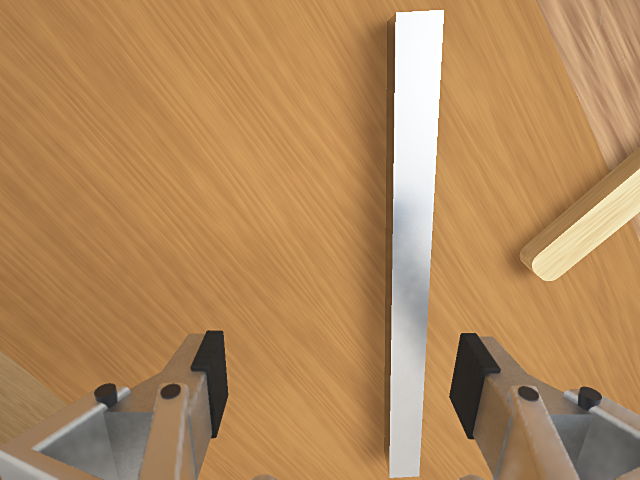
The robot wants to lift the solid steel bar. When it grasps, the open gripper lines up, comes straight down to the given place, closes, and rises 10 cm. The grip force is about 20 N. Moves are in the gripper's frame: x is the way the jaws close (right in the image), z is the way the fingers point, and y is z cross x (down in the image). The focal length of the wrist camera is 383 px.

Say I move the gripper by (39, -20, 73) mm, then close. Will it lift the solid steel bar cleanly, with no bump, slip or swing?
Yes.

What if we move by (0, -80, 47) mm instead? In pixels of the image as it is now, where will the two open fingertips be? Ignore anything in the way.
(240, 91) and (441, 96)

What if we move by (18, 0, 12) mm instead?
(286, 341) and (493, 343)

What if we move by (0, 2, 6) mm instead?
(230, 356) and (447, 358)

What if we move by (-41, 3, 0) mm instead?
(94, 371) and (323, 373)

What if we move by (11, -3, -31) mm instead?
(246, 439) and (545, 440)

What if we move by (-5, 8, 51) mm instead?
(239, 303) and (400, 305)

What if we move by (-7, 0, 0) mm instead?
(202, 363) and (430, 365)
